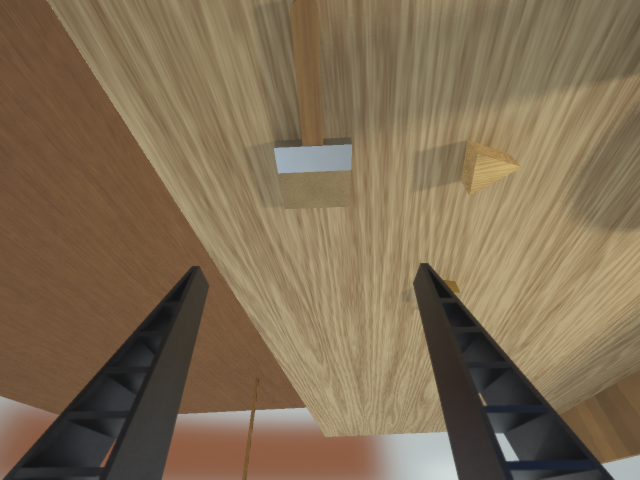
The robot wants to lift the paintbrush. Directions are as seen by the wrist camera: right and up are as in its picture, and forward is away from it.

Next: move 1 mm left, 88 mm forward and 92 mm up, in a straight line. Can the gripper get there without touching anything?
Yes.
